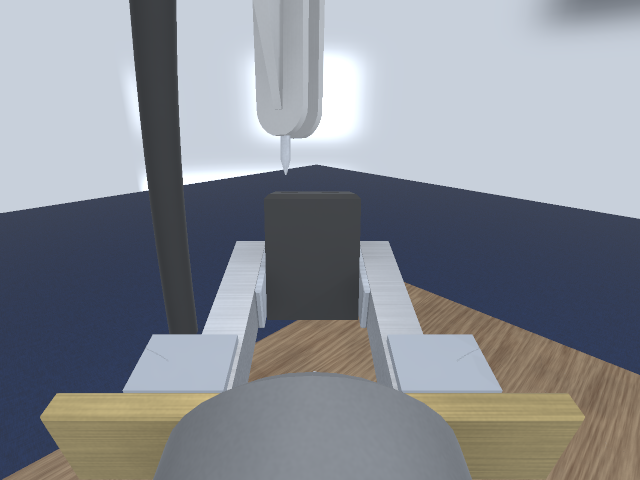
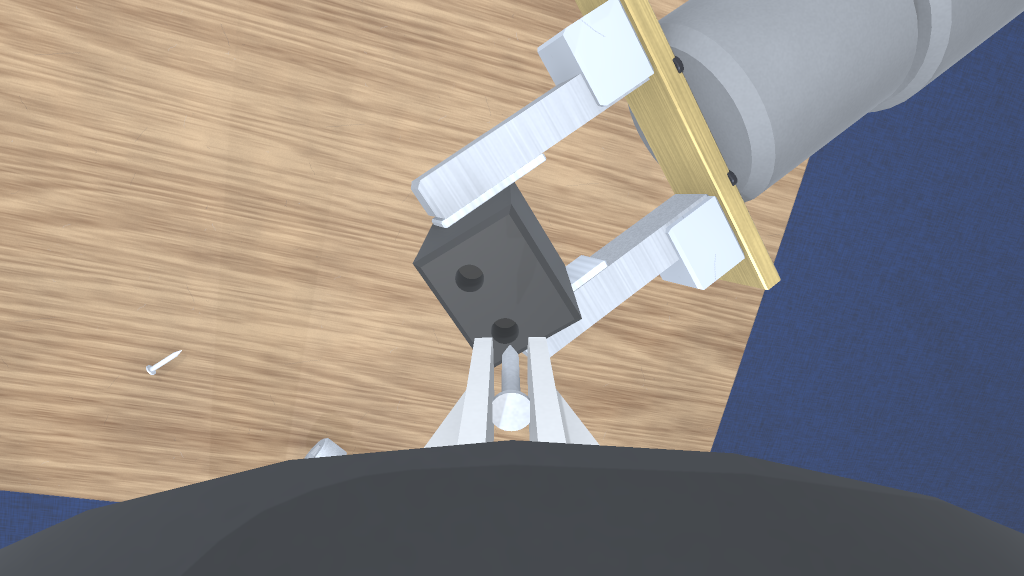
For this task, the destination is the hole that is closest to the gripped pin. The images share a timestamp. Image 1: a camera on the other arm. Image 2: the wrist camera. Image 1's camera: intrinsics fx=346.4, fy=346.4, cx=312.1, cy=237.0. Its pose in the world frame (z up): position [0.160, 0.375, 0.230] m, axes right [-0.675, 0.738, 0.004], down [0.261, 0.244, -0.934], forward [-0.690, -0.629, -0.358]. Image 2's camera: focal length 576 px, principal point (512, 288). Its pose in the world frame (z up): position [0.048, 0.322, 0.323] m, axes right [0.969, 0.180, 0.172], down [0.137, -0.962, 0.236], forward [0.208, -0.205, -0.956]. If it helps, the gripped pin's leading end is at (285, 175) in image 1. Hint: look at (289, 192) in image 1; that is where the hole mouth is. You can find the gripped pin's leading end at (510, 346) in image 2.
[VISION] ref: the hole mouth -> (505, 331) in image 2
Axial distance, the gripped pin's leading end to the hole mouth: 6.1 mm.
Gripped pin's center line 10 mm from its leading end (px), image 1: (285, 146)
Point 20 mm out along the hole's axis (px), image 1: (289, 135)
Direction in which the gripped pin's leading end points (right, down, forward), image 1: [0.00, 0.99, 0.17]
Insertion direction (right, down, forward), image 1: [0.00, 0.98, 0.17]
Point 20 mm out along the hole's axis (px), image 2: (504, 373)
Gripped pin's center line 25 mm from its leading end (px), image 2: (511, 408)
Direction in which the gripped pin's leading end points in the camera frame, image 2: [-0.01, -0.34, 0.94]
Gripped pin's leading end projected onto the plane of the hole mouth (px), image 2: (509, 334)
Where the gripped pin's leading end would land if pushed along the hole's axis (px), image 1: (286, 192)
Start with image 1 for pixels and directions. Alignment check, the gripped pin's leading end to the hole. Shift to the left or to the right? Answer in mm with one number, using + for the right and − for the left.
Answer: 1.3
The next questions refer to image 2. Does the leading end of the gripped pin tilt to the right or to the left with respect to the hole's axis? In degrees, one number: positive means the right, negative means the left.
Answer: 0
